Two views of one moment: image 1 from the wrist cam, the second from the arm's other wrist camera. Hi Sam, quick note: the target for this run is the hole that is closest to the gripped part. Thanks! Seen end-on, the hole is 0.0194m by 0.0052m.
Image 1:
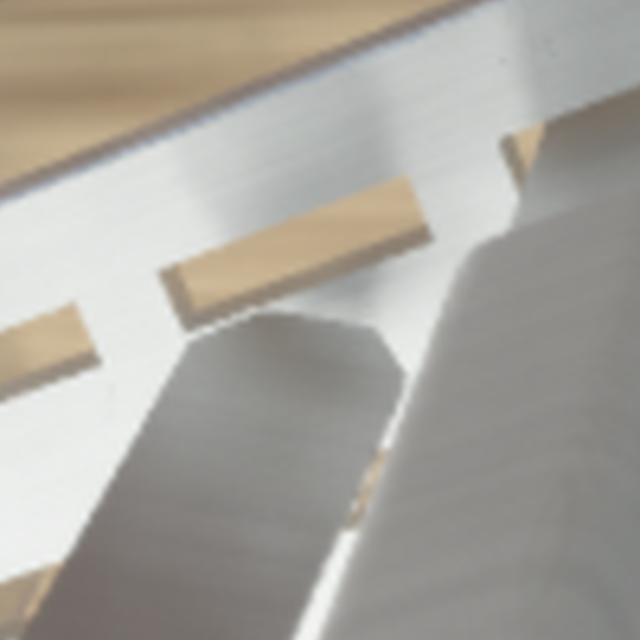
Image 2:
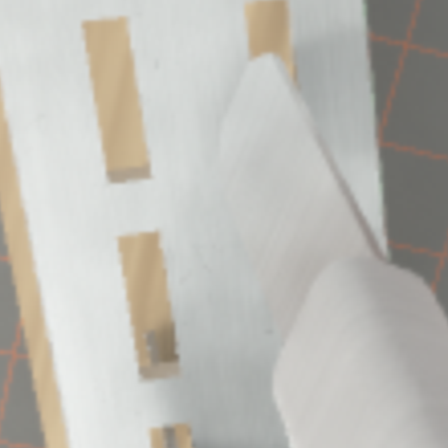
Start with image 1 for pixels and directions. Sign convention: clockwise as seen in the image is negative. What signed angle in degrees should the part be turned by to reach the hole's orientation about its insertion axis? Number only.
30

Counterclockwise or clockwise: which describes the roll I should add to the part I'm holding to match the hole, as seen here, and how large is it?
Counterclockwise, 30°.

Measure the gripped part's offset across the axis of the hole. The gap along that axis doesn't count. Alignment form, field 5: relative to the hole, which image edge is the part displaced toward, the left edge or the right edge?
Right edge

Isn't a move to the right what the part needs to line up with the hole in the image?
No

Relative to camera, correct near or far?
Near

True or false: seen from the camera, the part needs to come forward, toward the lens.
True
